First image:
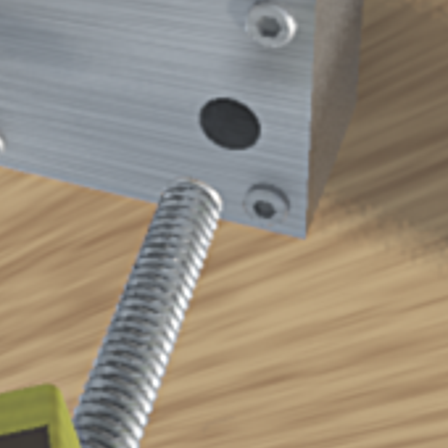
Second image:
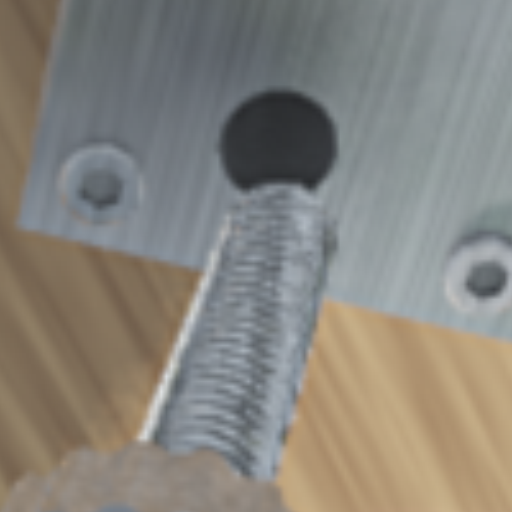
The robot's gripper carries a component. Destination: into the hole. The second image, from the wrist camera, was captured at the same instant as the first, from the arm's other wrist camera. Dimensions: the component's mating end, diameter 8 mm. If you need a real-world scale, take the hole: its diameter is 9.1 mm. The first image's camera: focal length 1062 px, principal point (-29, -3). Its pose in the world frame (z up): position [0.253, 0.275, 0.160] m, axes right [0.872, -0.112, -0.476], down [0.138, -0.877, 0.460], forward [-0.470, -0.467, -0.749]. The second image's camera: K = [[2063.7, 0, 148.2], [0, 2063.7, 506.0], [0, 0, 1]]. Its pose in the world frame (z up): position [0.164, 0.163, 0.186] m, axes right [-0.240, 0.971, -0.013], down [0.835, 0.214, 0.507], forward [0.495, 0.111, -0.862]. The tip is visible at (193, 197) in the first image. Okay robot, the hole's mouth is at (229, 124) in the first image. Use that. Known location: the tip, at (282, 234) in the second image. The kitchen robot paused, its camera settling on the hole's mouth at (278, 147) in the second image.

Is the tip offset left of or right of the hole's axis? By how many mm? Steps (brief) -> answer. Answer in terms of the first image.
Tip at (193, 197), hole at (229, 124)
Gap along the axis ≈ 16.8 mm
Pushed straight in, it lands at (230, 126)
Its miss has a component of 2.2 px right
Scale that way ≈ 7.21 px/mm
Offset = 2.2 / 7.21 = 0.3 mm
Answer: 0.3 mm right
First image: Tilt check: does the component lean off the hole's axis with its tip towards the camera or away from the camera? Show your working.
If it were straight, the component would be seen about 43° from end-on
It's seen about 51° from end-on
Its tail end leans 51 - 43 = 8° away from the camera, so its tip points towards the camera
Answer: Towards
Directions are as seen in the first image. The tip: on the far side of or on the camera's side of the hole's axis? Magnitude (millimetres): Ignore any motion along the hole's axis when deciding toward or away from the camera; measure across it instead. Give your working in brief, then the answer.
The first image: tip at (193, 197), hole at (229, 124)
The second image: tip at (282, 234), hole at (278, 147)
Let g be the gap along the axis, d the offset away from the first image's camera, and s the offset to the right in the first image
s ≈ 0.3 mm
In the first image it looks 10.7 mm out along the axis: 0.62 g + 0.78 d = 10.7
In the second image it looks 6.0 mm out along the axis: 0.35 g - 0.65 d + 0.68 s = 6.0
Solving: g = 17.0 mm, d = 0.2 mm
Answer: 0.2 mm to the far side
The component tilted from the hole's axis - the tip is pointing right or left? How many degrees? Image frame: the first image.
6° left
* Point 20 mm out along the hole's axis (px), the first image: (183, 209)
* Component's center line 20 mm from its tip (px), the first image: (147, 319)
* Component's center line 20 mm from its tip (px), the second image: (240, 361)
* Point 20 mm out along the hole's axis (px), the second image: (290, 252)
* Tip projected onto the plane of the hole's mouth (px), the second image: (272, 148)
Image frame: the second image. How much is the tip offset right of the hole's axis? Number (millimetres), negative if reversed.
-0.4
